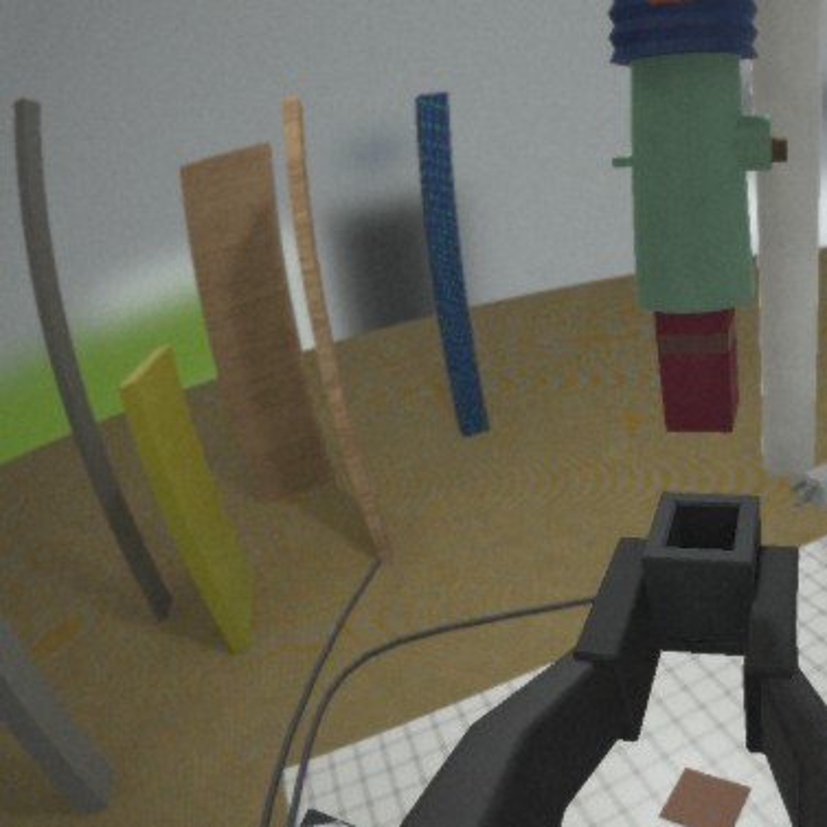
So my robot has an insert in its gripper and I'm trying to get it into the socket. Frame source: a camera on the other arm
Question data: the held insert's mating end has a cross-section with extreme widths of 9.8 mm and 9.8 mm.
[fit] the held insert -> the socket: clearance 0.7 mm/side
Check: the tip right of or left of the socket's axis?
right
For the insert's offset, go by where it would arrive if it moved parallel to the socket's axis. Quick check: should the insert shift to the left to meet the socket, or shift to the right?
It should shift to the left.
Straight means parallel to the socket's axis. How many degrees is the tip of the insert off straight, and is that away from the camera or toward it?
3.0°, toward the camera
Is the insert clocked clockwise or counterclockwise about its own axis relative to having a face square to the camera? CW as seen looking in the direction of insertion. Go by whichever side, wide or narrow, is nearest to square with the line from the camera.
clockwise
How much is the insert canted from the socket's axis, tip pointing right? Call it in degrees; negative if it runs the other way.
+0.9
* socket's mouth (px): [703, 524]
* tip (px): [704, 417]
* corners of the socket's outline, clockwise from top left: [676, 502], [739, 505], [733, 548], [664, 544]
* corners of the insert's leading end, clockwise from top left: [679, 404], [737, 404], [731, 432], [668, 432]
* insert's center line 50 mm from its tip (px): [685, 71]
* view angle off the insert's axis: 62.9 degrees
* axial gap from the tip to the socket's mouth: 20.2 mm
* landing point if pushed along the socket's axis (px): [711, 521]
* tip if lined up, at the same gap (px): [695, 420]
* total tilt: 3.1 degrees
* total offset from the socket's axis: 1.5 mm
